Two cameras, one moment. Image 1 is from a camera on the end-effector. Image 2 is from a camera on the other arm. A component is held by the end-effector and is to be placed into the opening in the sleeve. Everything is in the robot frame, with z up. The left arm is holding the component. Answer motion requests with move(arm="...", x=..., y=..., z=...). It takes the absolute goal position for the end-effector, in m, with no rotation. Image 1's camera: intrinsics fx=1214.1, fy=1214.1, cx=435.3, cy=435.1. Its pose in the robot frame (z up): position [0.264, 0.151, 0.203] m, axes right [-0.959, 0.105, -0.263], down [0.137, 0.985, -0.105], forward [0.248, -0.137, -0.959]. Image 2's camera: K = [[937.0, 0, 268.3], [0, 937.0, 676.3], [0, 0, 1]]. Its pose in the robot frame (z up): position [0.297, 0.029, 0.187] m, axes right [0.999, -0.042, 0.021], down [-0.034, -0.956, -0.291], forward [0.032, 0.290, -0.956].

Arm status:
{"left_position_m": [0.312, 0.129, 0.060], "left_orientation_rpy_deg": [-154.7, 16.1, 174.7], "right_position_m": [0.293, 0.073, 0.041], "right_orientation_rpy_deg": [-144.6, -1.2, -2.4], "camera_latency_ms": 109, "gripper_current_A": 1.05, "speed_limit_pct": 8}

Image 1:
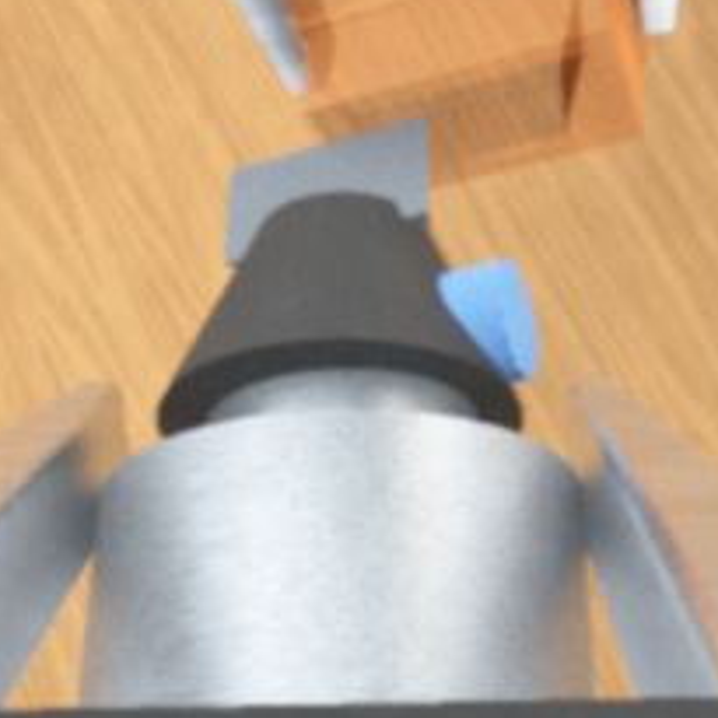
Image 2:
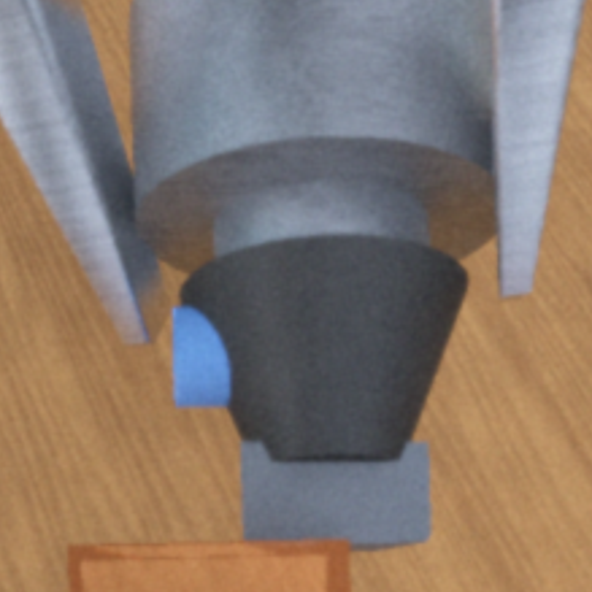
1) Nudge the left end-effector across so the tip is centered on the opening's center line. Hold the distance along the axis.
move(arm="left", x=0.292, y=0.128, z=0.063)
